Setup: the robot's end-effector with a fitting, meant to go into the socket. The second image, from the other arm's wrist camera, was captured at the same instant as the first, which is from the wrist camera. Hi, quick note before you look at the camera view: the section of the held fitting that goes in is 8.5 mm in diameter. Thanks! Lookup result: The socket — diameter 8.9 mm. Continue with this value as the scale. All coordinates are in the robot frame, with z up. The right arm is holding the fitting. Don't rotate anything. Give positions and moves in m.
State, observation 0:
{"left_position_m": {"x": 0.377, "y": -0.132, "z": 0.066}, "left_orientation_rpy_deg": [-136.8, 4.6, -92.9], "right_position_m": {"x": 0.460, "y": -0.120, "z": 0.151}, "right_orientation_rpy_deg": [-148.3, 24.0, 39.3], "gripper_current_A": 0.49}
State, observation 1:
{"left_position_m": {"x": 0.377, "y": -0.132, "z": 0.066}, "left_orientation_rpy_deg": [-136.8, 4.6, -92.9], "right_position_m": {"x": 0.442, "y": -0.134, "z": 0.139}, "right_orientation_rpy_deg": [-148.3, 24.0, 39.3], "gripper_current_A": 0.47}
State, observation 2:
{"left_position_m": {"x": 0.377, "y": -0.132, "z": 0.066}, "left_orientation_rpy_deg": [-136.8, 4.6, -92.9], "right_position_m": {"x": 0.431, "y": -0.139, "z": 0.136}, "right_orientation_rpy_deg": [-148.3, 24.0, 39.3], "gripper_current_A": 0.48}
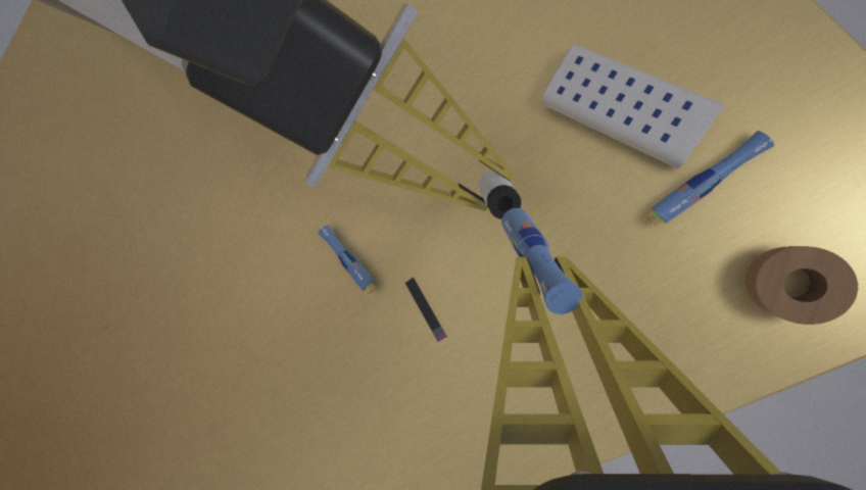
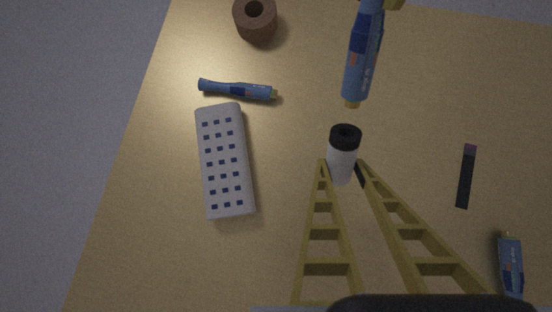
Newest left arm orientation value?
[-136.8, 4.6, -92.9]

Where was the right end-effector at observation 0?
{"x": 0.460, "y": -0.120, "z": 0.151}
